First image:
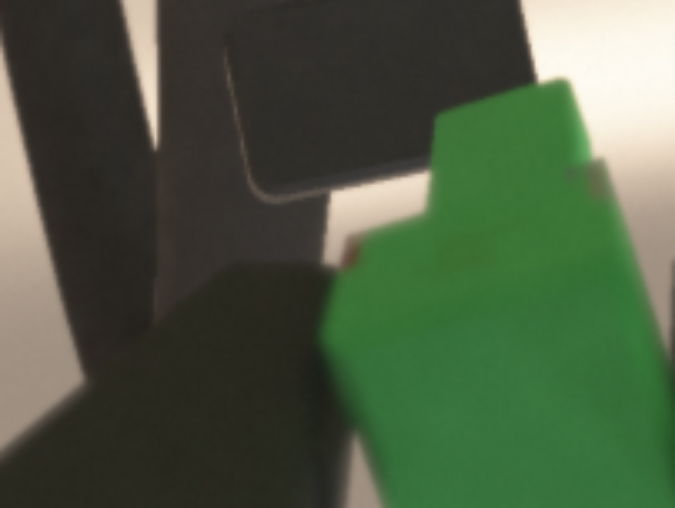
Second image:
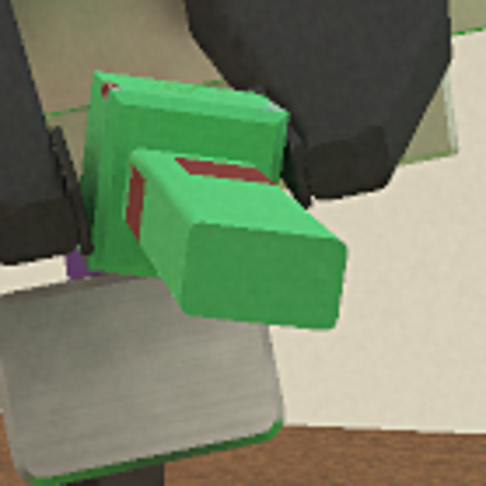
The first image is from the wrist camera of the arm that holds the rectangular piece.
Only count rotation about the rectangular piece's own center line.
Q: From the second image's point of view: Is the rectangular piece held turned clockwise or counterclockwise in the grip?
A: Clockwise
